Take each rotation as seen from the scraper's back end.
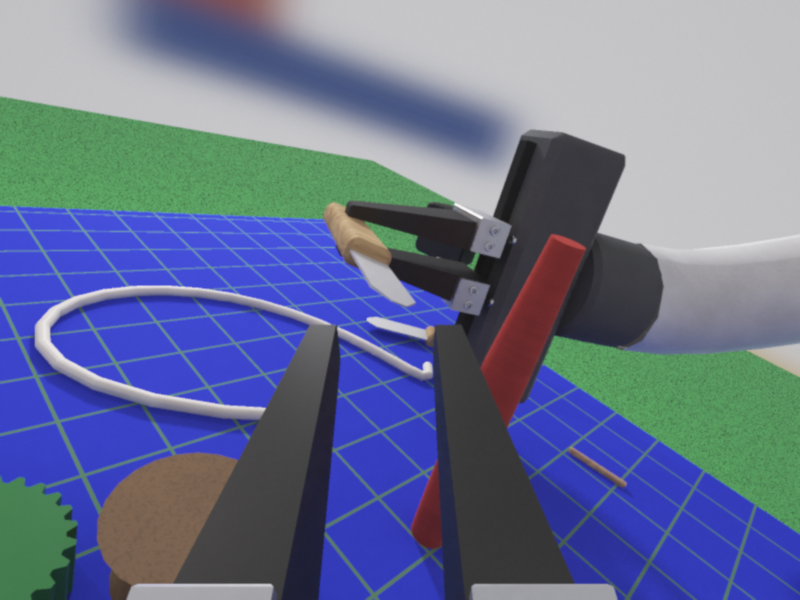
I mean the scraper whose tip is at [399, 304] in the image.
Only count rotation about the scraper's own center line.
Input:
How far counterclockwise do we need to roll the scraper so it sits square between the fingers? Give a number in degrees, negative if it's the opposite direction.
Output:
-10
